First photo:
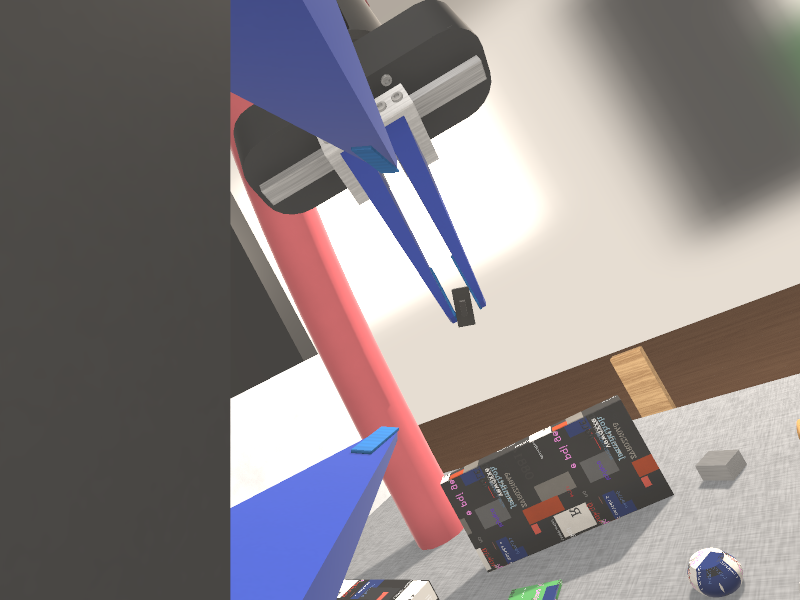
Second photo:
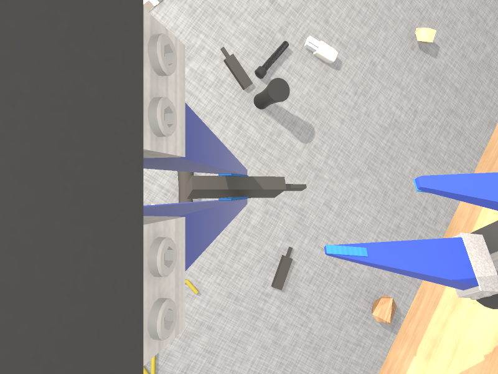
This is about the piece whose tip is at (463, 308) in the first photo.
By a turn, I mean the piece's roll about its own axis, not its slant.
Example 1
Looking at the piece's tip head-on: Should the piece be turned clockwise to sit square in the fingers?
no
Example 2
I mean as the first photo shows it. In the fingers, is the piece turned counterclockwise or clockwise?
clockwise
